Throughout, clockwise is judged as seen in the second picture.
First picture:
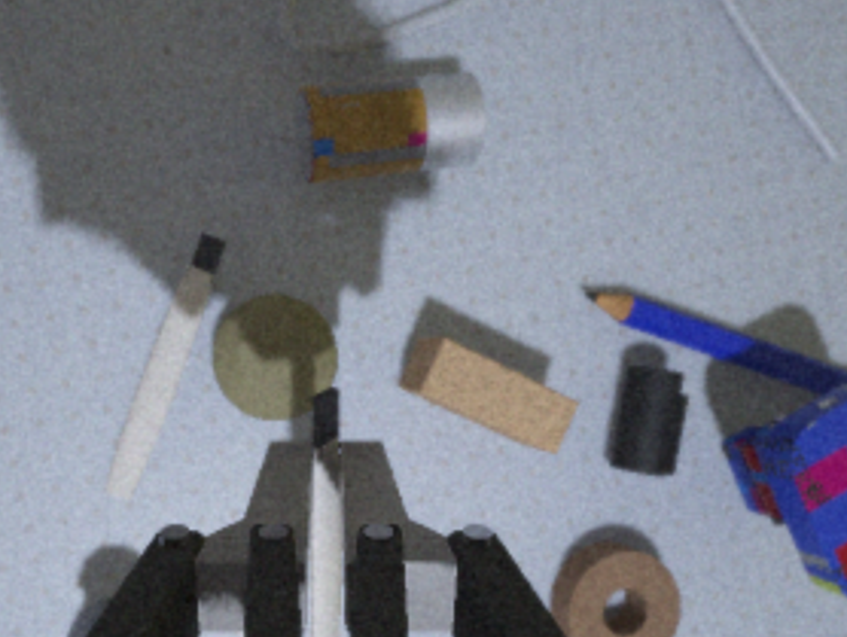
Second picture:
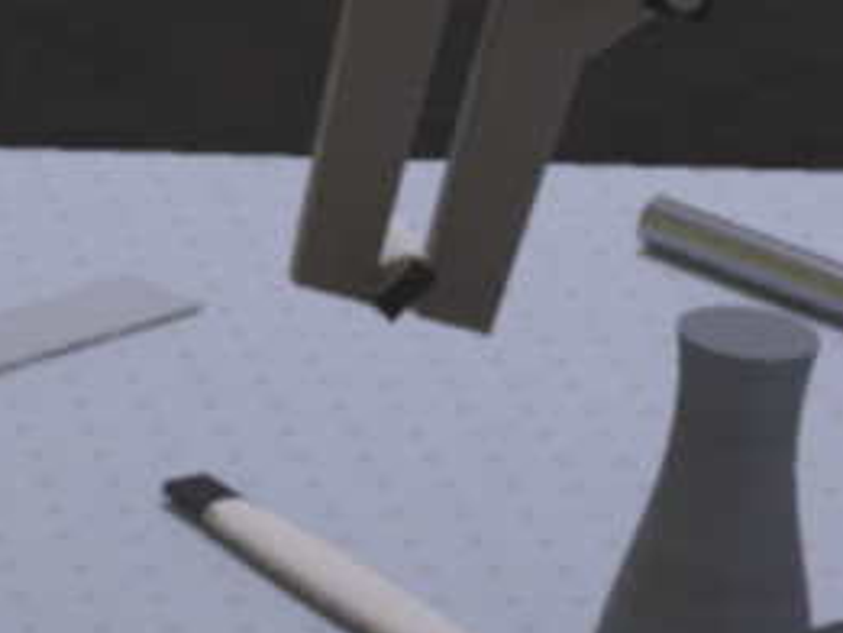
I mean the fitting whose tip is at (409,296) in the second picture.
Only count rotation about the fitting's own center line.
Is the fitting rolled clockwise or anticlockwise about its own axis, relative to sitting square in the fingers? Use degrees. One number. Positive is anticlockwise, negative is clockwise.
-31
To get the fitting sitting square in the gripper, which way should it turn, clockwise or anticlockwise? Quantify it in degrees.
anticlockwise, 31°
